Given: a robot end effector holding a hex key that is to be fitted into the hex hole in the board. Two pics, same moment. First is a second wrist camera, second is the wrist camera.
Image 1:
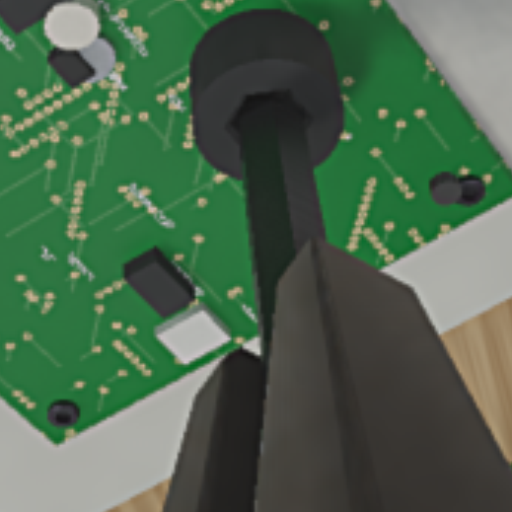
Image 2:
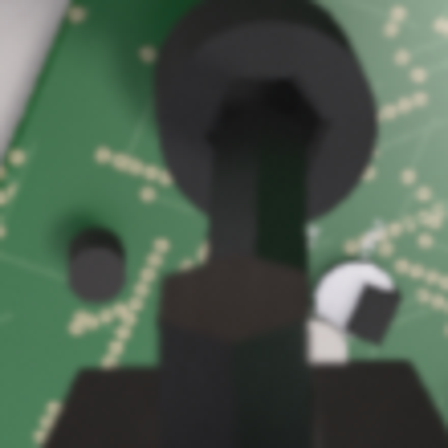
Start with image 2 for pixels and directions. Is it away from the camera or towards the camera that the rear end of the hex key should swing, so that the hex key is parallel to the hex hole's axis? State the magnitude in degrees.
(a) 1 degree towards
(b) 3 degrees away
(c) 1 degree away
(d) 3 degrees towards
d
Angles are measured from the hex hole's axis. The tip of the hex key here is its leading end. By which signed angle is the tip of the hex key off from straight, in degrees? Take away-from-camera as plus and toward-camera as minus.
-3°
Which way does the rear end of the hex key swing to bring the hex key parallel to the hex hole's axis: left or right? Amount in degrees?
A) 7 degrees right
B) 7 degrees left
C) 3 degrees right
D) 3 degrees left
A
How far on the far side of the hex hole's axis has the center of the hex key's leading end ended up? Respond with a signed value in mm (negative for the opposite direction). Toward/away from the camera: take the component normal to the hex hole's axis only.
+0.3
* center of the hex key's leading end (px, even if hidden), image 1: (270, 130)
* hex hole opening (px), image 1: (268, 123)
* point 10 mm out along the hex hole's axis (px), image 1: (276, 181)
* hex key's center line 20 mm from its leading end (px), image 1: (286, 235)
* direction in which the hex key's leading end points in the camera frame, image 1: [-0.08, -0.36, 0.93]
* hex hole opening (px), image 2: (268, 128)
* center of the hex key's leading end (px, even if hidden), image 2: (261, 148)
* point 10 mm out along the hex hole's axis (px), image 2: (283, 177)
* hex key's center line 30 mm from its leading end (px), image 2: (254, 367)
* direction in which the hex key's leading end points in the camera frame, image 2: [0.03, -0.29, 0.96]
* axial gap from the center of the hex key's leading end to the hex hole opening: 2.6 mm
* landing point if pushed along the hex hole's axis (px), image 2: (258, 136)
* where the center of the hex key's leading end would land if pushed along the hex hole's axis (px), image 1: (268, 116)
